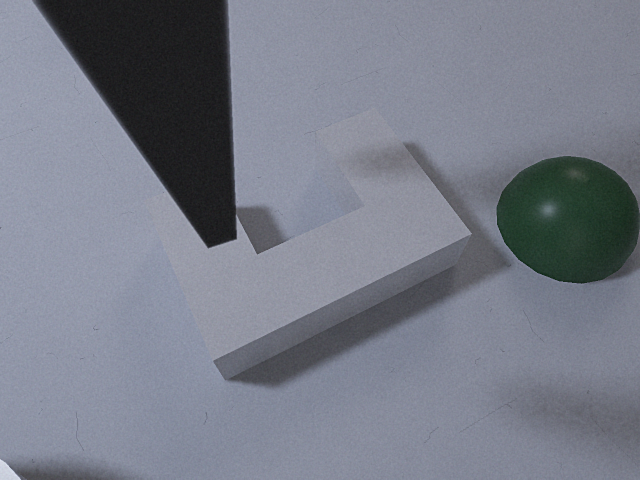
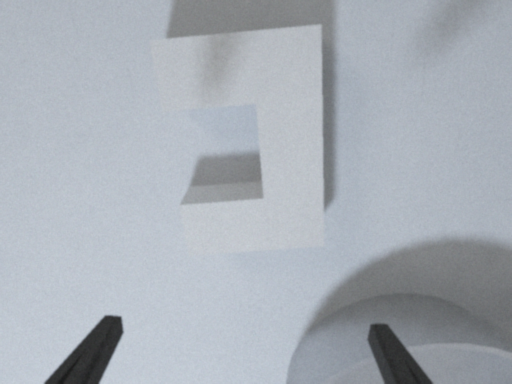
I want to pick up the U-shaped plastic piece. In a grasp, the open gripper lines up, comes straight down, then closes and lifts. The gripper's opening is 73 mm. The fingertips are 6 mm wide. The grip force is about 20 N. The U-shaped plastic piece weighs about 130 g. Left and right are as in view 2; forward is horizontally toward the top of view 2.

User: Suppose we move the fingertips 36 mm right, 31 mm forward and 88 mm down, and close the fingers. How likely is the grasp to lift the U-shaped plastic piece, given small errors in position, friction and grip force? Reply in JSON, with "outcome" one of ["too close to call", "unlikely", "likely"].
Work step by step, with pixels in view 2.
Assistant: Open fingertips: (249, 148) and (393, 153)
Their height above the table: 13 mm
Way in: clear.
The fingers overlap it by 13 mm from their tips.
Width at the pads: 29 mm
Once gripped, the pads press on it about 5° from head-on.
Weight: about 130 g
Center of mass: (257, 147), 16 mm horizontally from the middle of where it's gripped
The pads can hold that.
Answer: {"outcome": "likely"}
